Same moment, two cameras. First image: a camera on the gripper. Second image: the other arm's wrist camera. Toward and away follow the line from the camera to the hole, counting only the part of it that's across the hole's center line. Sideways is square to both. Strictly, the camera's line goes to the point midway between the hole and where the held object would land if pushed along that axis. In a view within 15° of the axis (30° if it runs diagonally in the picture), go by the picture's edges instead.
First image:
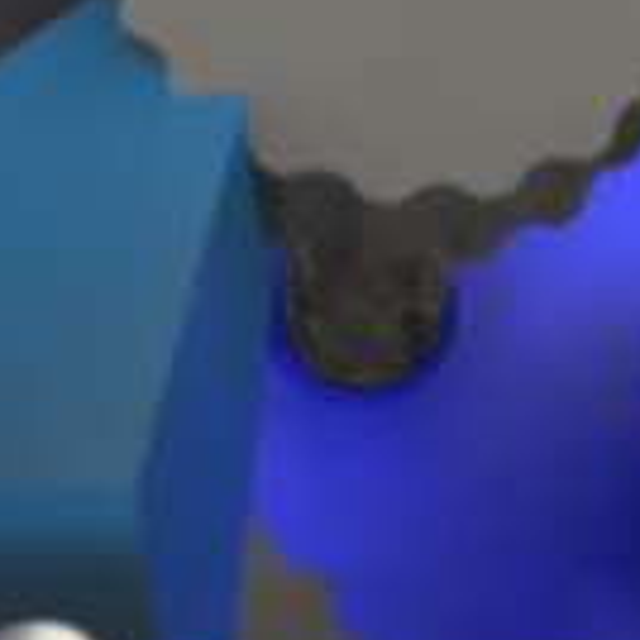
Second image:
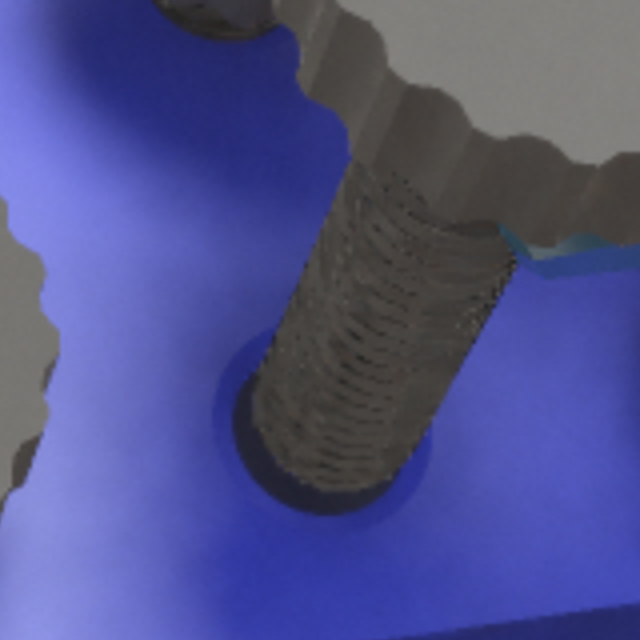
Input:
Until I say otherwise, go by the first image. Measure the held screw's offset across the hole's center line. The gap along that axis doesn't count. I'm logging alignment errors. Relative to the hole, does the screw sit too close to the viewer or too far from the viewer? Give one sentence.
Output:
It sits too close to the viewer.
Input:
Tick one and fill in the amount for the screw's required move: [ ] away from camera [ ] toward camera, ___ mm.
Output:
Away from camera, 0.9 mm
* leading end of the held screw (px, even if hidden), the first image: [359, 310]
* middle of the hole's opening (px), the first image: [359, 308]
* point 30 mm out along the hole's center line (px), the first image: [361, 197]
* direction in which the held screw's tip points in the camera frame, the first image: [-0.08, 0.52, 0.85]
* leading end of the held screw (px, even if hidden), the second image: [335, 413]
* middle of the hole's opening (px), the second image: [323, 424]
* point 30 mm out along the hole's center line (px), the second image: [402, 283]
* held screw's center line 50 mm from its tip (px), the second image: [472, 136]
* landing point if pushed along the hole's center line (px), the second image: [331, 420]
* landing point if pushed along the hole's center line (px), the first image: [359, 316]
